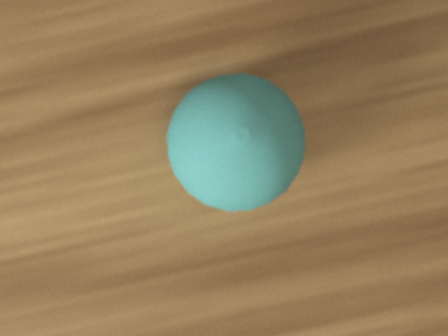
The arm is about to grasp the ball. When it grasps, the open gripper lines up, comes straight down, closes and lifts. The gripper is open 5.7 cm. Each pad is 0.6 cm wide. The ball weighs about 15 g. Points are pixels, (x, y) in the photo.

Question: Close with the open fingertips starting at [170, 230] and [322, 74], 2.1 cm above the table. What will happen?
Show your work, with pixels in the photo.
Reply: Way in: clear.
The fingers overlap it by 1.5 cm from their tips.
Width at the pads: 3.5 cm
Once gripped, the pads press on it about 15° from head-on.
Weight: about 15 g
Center of mass: [235, 142], 0.4 cm horizontally from the middle of where it's gripped
The pads can hold that.
Answer: It's held firmly, and lifts cleanly.
